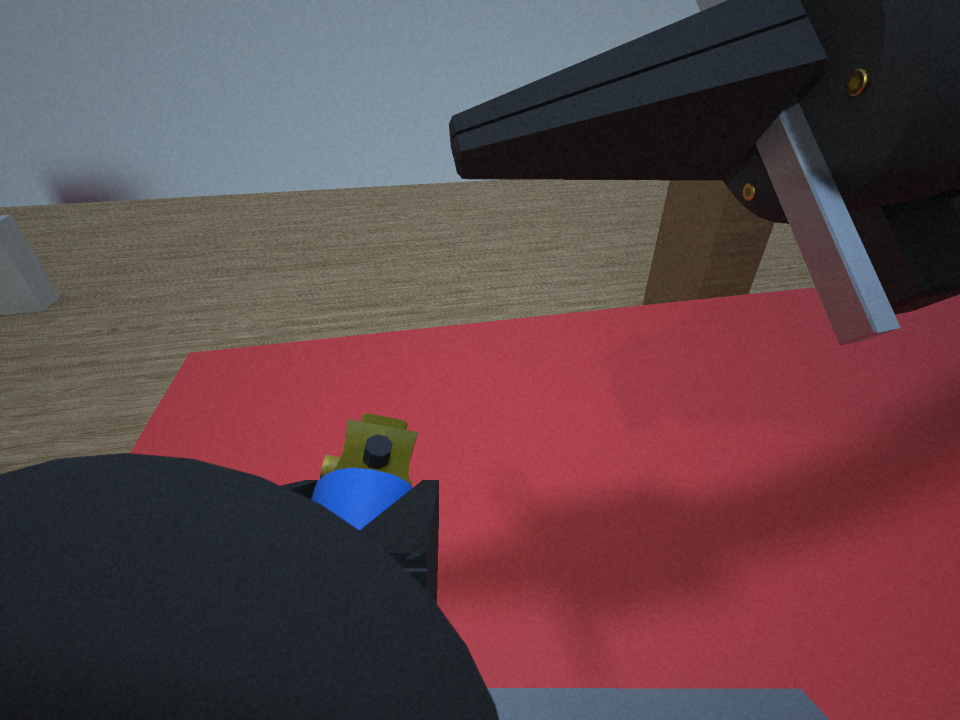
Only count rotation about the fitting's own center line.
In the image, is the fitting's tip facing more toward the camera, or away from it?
away

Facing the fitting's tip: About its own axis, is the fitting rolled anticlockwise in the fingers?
yes

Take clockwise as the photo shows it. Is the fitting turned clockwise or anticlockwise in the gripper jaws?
clockwise

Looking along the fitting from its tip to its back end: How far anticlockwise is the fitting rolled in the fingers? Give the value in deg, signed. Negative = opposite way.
16.0
